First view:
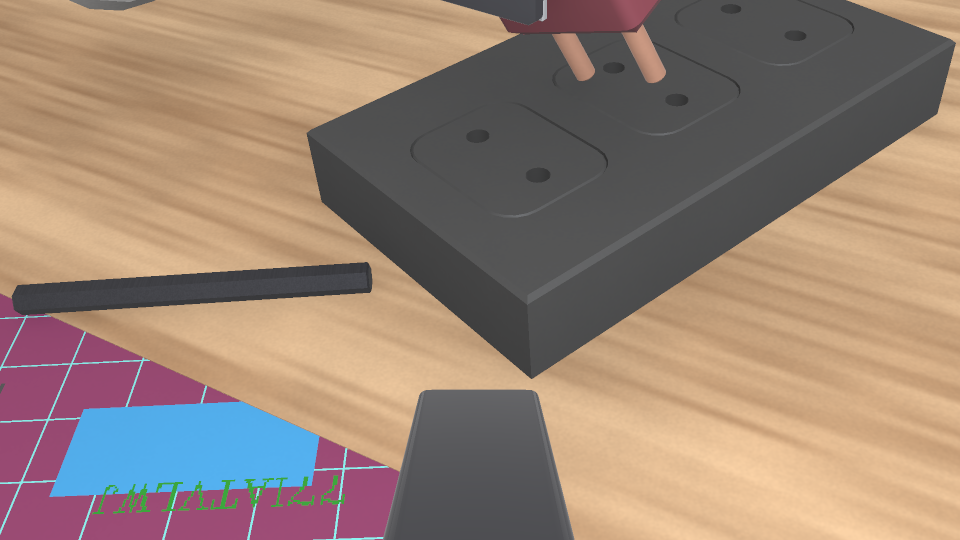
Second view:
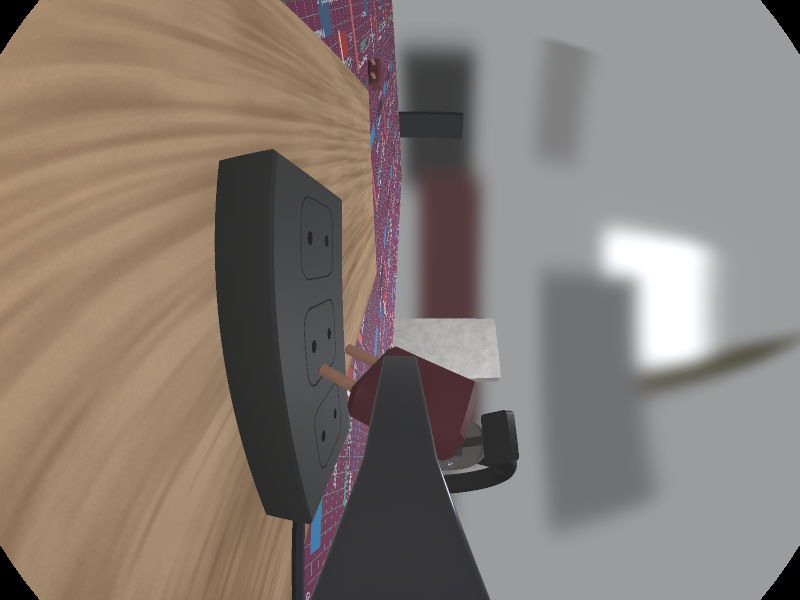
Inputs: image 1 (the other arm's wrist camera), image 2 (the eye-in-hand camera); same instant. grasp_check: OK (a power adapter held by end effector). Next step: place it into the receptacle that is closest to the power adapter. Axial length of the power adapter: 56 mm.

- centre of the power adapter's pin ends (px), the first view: x=620, y=76
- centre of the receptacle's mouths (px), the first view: x=644, y=83
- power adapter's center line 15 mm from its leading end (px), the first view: x=591, y=20
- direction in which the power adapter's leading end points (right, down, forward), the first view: [0.48, 0.65, 0.59]
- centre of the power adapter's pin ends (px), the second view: x=334, y=357
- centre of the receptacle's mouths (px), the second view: x=322, y=339
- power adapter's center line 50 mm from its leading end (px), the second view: x=451, y=414
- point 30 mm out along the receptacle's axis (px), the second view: x=398, y=341
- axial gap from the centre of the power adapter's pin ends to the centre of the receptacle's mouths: 4.7 mm
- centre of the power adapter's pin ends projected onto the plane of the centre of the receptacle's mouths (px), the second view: x=323, y=357
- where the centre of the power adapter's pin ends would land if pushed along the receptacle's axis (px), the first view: x=620, y=96

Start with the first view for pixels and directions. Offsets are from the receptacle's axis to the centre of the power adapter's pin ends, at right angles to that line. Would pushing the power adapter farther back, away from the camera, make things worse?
No

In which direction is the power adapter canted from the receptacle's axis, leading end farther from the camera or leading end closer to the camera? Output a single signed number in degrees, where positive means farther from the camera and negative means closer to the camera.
5

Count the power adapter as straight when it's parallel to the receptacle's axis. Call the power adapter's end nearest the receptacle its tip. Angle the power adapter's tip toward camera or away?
toward

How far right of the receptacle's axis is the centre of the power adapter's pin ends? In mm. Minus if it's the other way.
-5.0

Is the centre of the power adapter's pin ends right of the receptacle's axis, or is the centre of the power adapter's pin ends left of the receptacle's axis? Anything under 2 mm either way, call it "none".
left

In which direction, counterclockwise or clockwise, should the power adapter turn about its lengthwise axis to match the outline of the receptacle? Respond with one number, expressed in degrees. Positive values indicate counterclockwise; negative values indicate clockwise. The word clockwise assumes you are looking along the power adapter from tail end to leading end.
-12

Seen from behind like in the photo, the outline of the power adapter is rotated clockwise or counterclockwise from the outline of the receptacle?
counterclockwise
